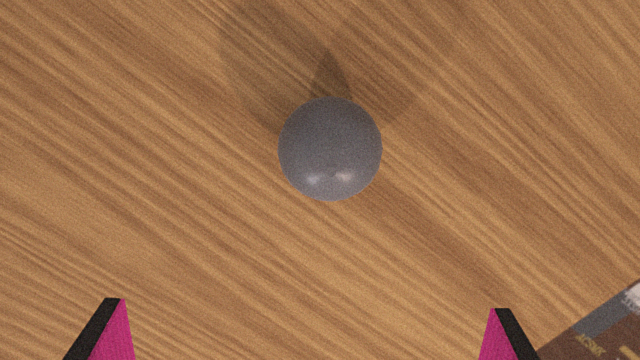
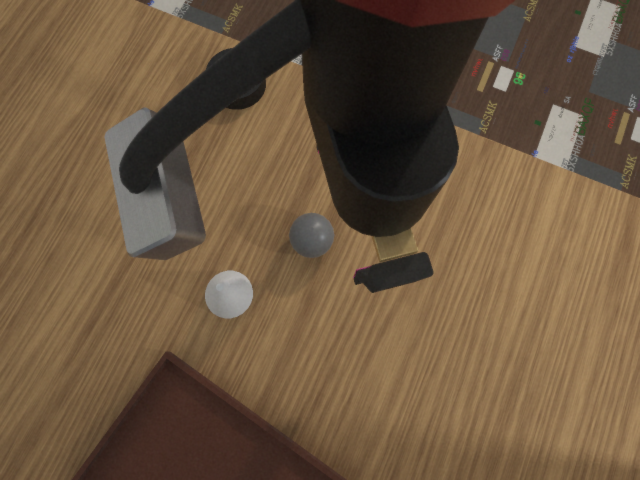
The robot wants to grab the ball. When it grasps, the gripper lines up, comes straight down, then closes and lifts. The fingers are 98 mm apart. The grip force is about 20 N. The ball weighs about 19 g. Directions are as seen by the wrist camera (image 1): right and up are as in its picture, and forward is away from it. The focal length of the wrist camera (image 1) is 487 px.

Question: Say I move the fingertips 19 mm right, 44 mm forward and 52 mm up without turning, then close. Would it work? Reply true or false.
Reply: true

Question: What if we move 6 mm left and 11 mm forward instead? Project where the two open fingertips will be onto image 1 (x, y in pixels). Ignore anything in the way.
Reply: [125, 320] and [449, 328]
